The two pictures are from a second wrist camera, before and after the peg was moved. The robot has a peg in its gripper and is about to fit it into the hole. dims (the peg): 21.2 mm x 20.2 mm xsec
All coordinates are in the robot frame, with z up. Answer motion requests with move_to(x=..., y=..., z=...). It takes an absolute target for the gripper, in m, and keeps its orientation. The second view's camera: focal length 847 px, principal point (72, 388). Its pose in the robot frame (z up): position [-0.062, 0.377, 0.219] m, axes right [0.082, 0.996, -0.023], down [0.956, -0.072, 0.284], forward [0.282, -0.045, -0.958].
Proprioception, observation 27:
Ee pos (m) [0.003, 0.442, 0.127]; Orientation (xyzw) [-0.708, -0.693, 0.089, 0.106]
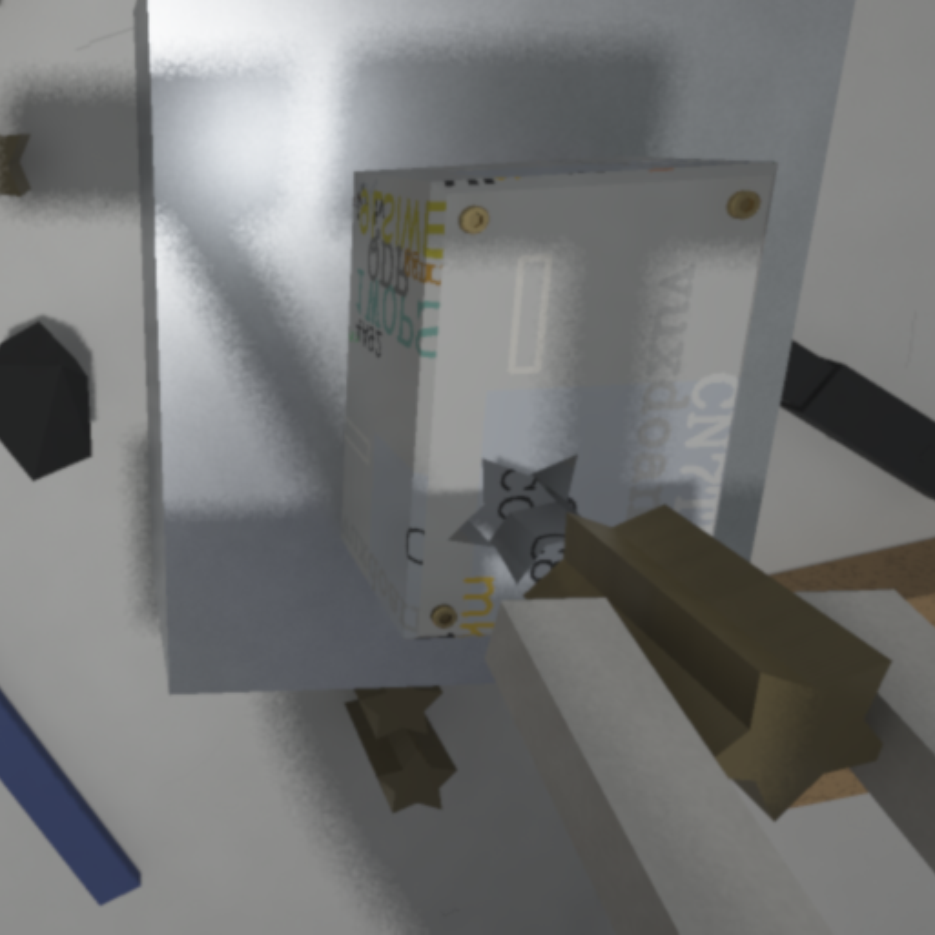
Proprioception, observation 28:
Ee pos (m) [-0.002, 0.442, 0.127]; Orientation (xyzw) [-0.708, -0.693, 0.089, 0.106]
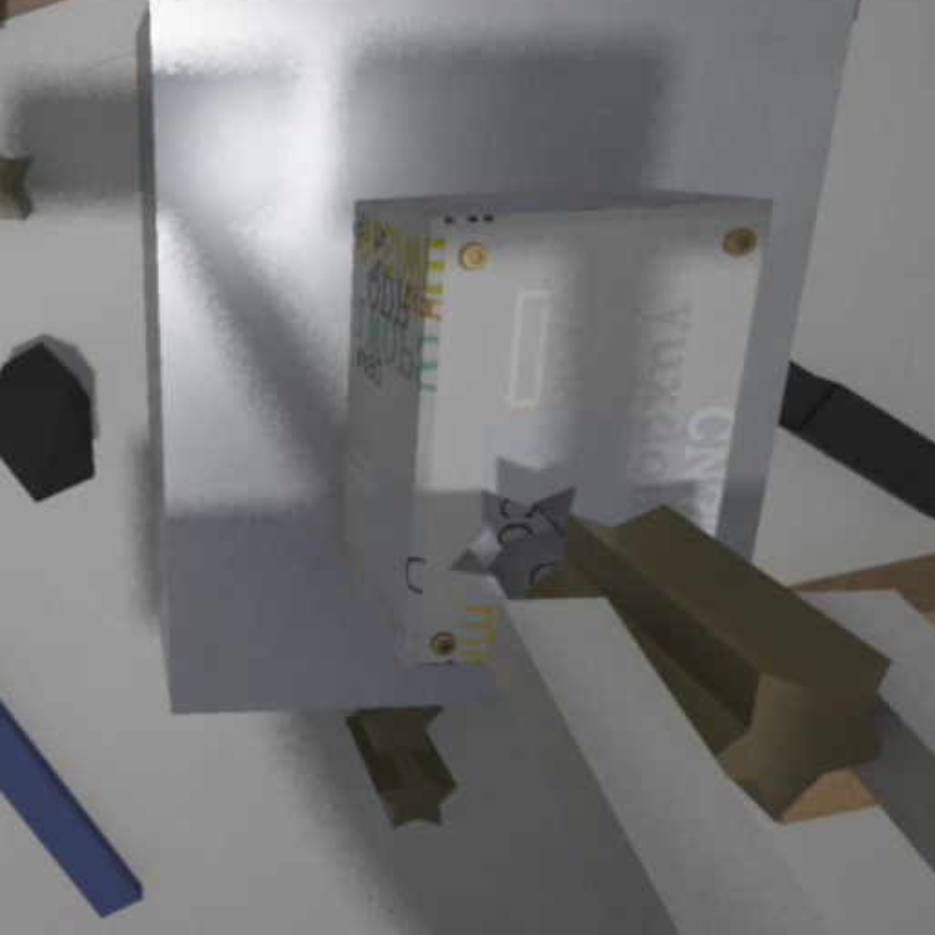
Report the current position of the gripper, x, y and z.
[-0.002, 0.442, 0.127]
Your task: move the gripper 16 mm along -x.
move_to(x=-0.018, y=0.442, z=0.127)
